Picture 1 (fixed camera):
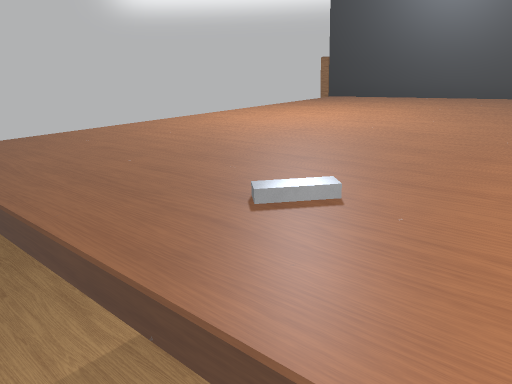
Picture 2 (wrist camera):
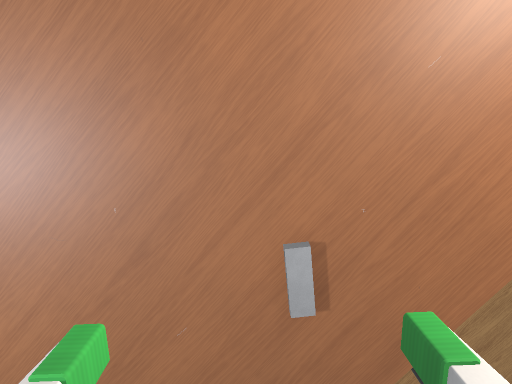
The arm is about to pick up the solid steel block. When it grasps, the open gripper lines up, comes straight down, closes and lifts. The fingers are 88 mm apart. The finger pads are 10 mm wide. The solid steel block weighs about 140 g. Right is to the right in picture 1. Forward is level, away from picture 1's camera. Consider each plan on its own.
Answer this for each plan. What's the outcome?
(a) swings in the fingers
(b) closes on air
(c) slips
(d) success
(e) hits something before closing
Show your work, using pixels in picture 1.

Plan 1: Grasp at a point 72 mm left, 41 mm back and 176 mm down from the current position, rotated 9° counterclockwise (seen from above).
Open fingertips: [284, 175] and [317, 206]
Their height above the table: 6 mm
Way in: clear.
The fingers overlap it by 6 mm from their tips.
Width at the pads: 22 mm
Once gripped, the pads press on it head-on.
Weight: about 140 g
Center of mass: [295, 189], 3 mm horizontally from the middle of where it's gripped
The pads can hold that.
Answer: d

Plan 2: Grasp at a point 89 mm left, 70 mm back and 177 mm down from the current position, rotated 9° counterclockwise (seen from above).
Open fingertips: [266, 185] and [296, 223]
Their height above the table: 5 mm
Way in: clear.
The fingers overlap it by 7 mm from their tips.
Width at the pads: 26 mm
Once gripped, the pads press on it about 5° from head-on.
Weight: about 140 g
Center of mass: [295, 189], 19 mm horizontally from the middle of where it's gripped
The pads can hold that.
Answer: d

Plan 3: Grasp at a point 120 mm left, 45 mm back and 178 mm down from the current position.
Open fingertips: [238, 180] and [236, 214]
Their height above the table: 4 mm
Way in: clear.
Between the pads: nothing. They close 6 mm to the side of it.
Answer: b

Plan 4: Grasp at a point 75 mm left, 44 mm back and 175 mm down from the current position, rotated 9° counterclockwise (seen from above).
Open fingertips: [281, 174] and [313, 206]
Their height above the table: 7 mm
Way in: clear.
The fingers overlap it by 5 mm from their tips.
Width at the pads: 22 mm
Once gripped, the pads press on it head-on.
Weight: about 140 g
Center of mass: [295, 189], 0 mm horizontally from the middle of where it's gripped
The pads can hold that.
Answer: d

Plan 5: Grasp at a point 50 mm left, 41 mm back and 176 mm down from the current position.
Open fingertips: [316, 174] and [339, 206]
Their height above the table: 5 mm
Way in: clear.
The fingers overlap it by 6 mm from their tips.
Width at the pads: 22 mm
Once gripped, the pads press on it head-on.
Weight: about 140 g
Center of mass: [295, 189], 25 mm horizontally from the middle of where it's gripped
The pads can hold that.
Answer: d

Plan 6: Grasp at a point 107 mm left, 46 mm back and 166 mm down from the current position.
Open fingertips: [253, 166] and [255, 196]
Their height above the table: 16 mm
Way in: clear.
Between the pads: nothing. They close 4 mm short of it.
Answer: b
